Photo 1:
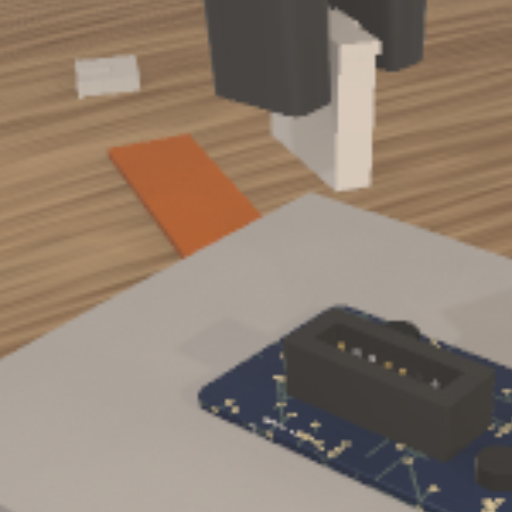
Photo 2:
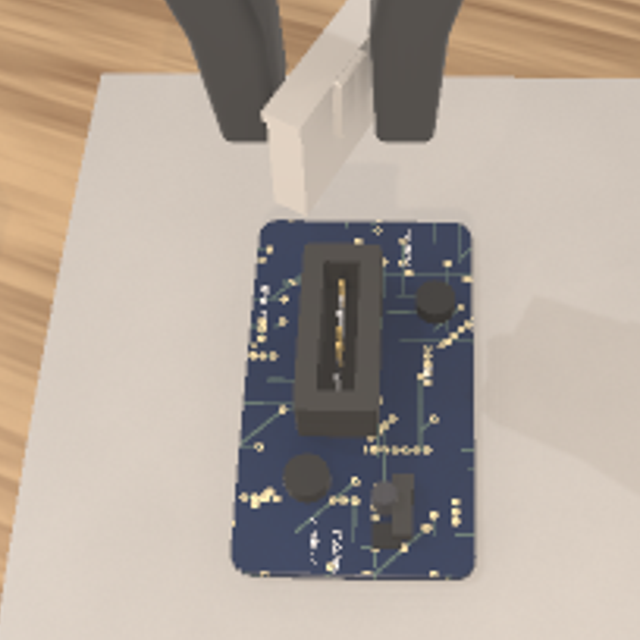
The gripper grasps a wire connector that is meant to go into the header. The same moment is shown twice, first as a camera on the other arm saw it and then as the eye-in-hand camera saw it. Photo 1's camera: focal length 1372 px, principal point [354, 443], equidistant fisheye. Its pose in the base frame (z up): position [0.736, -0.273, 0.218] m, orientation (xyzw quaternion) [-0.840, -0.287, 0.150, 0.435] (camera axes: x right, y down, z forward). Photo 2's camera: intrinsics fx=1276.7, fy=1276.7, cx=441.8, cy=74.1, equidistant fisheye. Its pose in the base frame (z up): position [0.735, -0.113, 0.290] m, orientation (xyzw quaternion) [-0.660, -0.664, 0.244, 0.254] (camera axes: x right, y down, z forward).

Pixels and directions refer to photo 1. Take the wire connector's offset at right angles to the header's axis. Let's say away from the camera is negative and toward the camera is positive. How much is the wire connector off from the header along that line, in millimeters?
-7.7 mm

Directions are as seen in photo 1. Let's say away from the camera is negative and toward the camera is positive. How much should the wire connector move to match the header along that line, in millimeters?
+7.7 mm
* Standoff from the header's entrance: 29.3 mm

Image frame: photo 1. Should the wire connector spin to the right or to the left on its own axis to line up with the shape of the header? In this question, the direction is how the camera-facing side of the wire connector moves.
Right

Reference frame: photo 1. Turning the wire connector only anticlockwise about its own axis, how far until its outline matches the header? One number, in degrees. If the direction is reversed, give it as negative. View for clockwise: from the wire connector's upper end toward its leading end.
+27
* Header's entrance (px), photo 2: [338, 324]

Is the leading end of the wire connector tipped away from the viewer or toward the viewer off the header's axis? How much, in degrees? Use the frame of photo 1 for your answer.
Toward, 1 degree
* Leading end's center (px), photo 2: [331, 152]
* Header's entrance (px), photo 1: [387, 354]
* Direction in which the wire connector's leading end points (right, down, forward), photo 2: [-0.05, 0.64, 0.76]
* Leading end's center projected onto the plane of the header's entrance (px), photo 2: [340, 258]

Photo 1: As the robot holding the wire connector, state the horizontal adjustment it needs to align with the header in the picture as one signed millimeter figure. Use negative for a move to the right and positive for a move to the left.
-10.4 mm

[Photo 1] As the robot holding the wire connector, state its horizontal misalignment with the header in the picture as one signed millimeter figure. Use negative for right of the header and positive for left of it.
+10.4 mm
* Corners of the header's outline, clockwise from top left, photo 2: [324, 261], [360, 261], [354, 390], [316, 390]
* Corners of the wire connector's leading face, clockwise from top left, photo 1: [270, 135], [303, 130], [370, 187], [335, 193]
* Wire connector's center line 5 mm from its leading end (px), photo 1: [319, 129]
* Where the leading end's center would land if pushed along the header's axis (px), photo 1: [321, 329]
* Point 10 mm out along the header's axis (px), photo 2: [335, 292]
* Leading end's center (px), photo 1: [318, 160]
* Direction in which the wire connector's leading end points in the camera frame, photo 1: [-0.03, 0.82, 0.57]
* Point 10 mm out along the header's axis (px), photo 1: [388, 298]
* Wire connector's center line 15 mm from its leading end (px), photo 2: [329, 90]

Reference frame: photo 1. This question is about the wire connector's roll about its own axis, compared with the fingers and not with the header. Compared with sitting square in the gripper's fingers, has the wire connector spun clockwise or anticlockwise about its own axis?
Clockwise

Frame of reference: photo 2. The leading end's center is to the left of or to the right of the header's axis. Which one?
Right

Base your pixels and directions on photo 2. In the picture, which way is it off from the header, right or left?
right

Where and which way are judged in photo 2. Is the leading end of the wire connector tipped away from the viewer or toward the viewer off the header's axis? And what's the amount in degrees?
Away, 1 degree
